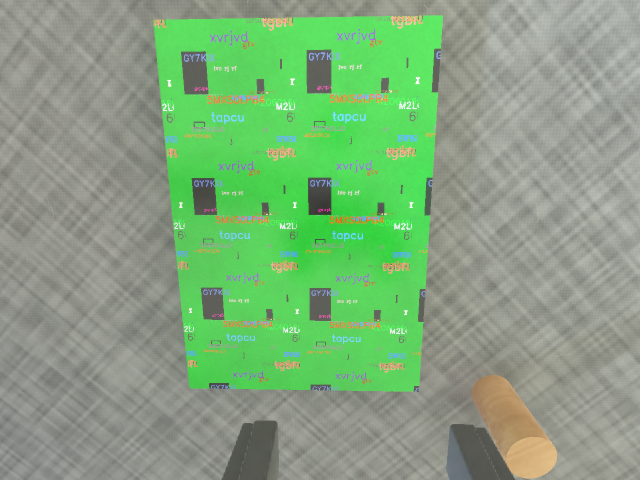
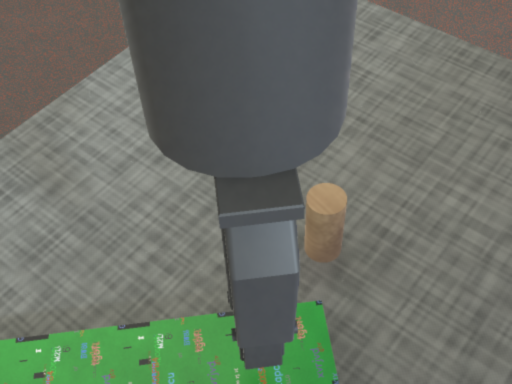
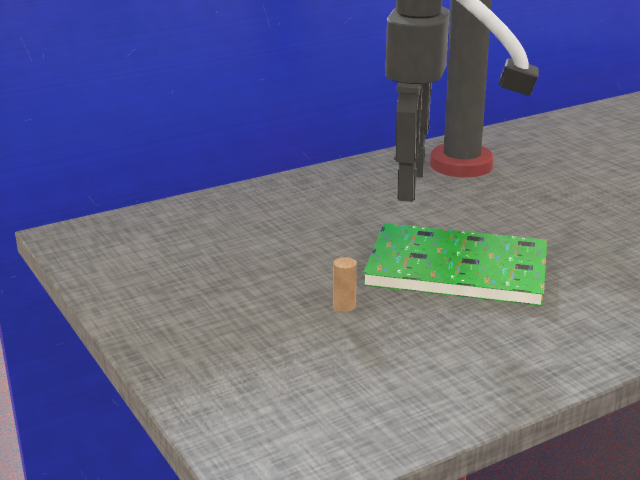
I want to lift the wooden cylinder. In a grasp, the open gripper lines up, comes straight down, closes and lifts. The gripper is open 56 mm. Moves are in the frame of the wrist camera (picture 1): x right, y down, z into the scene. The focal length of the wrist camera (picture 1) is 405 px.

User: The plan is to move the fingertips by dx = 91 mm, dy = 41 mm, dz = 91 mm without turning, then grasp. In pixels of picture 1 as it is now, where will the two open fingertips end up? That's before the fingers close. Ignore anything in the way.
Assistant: (457, 435) and (559, 437)

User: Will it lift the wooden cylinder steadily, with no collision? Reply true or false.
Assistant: true
